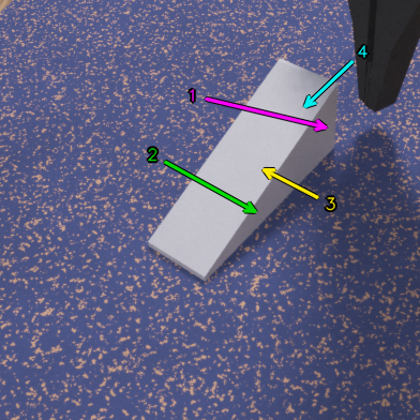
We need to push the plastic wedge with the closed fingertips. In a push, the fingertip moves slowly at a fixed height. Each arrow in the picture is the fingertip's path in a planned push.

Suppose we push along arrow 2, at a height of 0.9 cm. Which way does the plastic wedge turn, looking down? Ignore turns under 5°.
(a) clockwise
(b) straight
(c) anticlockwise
c
